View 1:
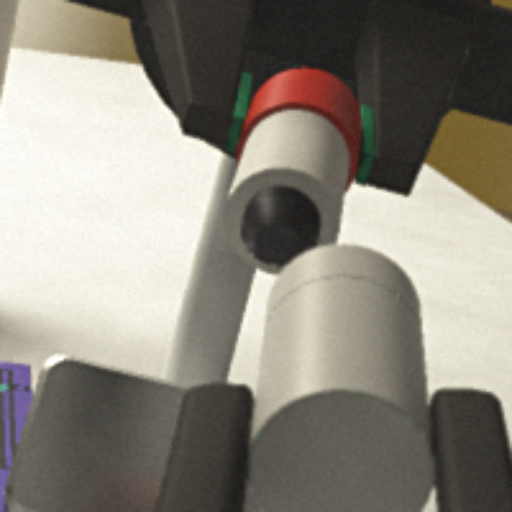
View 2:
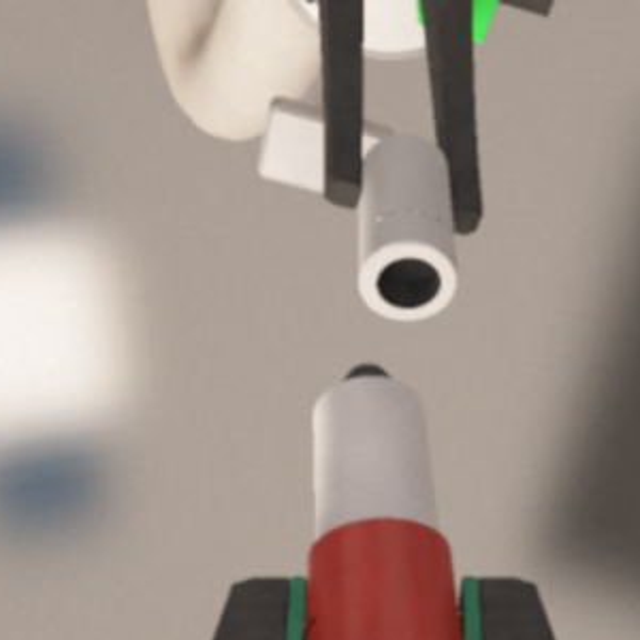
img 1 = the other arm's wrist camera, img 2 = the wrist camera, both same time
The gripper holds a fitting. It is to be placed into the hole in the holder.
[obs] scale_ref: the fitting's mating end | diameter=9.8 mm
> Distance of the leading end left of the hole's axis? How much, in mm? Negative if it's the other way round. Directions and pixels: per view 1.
8
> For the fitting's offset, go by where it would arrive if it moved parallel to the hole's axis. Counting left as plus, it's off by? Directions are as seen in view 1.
8 mm
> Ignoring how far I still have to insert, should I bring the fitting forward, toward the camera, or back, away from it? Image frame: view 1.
I should bring it forward.
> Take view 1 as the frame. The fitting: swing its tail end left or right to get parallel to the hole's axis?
Left
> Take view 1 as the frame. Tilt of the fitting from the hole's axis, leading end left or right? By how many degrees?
Left, 3 degrees
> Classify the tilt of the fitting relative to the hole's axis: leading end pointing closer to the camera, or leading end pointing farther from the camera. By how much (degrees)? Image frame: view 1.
Closer, 1 degree
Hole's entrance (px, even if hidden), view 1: (343, 312)
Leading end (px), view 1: (277, 243)
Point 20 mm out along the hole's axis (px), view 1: (344, 234)
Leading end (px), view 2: (367, 378)
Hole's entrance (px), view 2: (408, 284)
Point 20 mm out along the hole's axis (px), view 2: (412, 373)
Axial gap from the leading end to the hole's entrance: 27 mm
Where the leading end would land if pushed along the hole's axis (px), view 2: (366, 250)
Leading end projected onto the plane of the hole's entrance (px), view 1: (264, 351)
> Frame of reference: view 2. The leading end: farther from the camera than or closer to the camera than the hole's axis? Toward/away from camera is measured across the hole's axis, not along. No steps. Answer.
Closer
